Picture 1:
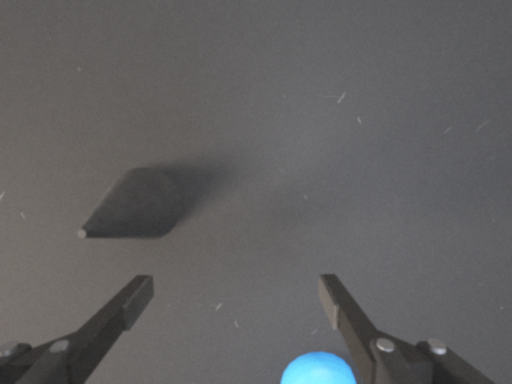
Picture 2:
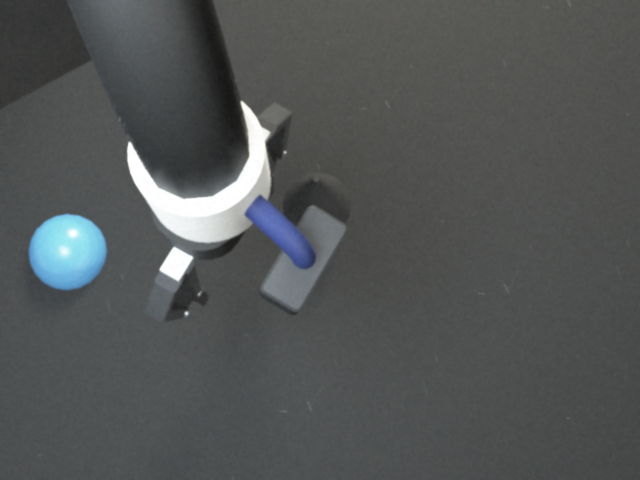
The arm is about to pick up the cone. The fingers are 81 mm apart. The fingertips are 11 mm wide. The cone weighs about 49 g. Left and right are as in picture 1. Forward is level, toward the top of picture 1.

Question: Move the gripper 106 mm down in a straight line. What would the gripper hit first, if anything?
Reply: The table
